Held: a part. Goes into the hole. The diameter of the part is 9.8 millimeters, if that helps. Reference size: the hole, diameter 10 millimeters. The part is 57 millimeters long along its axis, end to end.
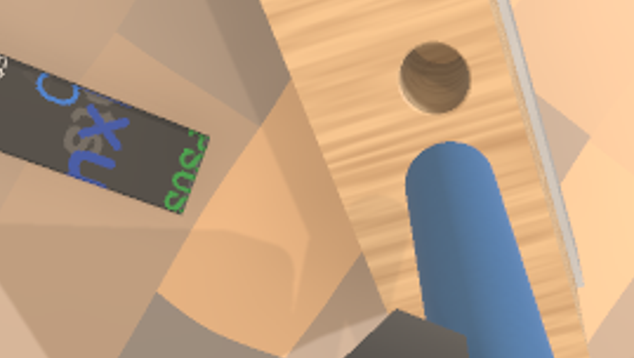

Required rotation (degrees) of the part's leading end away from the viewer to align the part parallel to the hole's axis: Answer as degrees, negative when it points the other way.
3
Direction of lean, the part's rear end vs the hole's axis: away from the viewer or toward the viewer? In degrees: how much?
away, 3 degrees
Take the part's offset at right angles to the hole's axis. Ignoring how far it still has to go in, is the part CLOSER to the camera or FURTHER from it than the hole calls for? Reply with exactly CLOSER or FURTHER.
CLOSER
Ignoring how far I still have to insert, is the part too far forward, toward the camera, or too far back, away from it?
It's too far forward.
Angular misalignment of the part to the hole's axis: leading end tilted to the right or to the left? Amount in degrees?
left, 7 degrees
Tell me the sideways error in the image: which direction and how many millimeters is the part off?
Right, 3 mm
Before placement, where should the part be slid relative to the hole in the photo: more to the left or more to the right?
It should be slid more to the left.
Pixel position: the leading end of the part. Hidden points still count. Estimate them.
[450, 184]
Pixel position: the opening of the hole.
[434, 80]
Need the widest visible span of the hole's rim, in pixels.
72 px
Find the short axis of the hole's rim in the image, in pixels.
69 px
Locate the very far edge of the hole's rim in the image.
[431, 114]
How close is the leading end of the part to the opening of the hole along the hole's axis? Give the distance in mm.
41 mm
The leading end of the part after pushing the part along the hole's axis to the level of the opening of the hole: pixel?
[455, 77]
